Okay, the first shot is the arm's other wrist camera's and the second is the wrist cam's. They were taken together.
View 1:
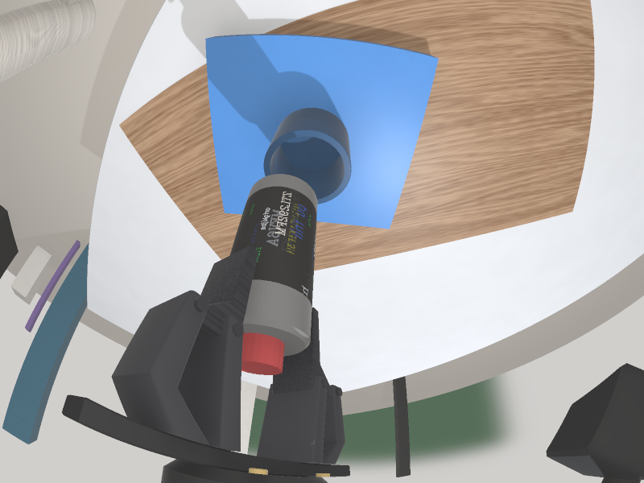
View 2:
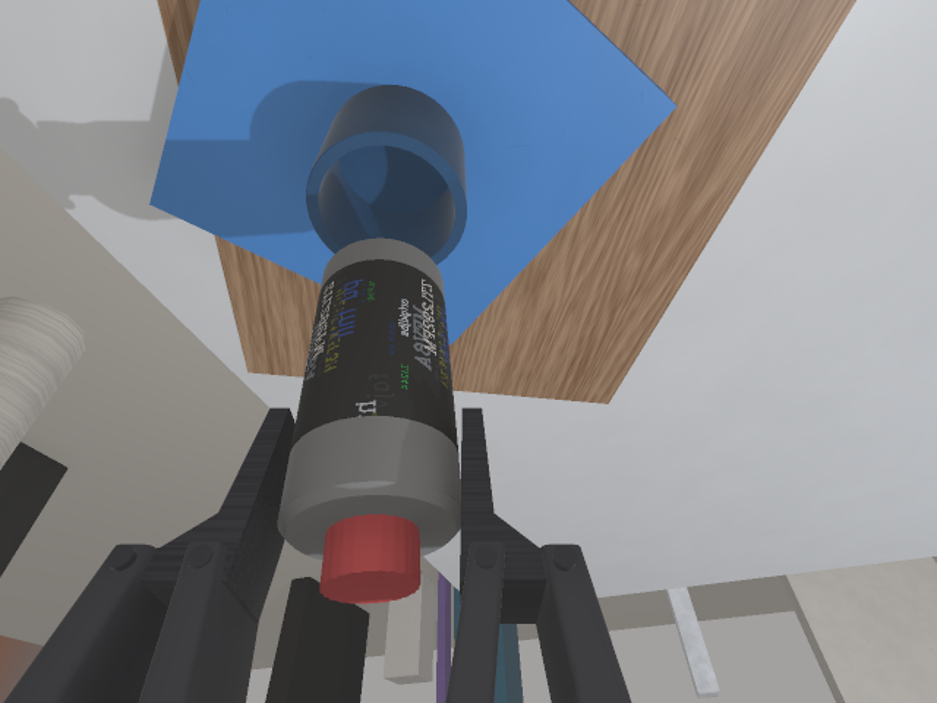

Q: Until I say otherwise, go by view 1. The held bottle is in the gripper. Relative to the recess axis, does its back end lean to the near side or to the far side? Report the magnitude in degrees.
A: 3° to the far side
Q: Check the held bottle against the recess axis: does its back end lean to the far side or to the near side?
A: Far side
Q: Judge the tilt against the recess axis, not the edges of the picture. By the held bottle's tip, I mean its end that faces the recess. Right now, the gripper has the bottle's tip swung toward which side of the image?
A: Left
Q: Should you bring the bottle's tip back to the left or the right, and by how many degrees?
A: The right, 2°
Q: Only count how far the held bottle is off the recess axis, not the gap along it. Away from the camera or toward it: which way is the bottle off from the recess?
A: away
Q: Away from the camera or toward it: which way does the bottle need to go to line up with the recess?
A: toward
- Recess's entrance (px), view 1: (306, 170)
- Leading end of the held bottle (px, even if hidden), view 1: (283, 200)
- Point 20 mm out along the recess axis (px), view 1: (304, 186)
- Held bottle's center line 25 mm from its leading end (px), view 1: (277, 228)
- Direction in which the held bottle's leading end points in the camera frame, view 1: [0.03, -0.75, 0.66]
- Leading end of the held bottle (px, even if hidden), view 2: (384, 285)
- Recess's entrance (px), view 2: (387, 213)
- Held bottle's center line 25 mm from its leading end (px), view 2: (382, 333)
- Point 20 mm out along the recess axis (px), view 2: (382, 242)
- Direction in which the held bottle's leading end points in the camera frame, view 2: [-0.09, -0.73, 0.68]
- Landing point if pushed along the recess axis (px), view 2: (390, 245)
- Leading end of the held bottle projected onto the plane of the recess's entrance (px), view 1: (289, 178)
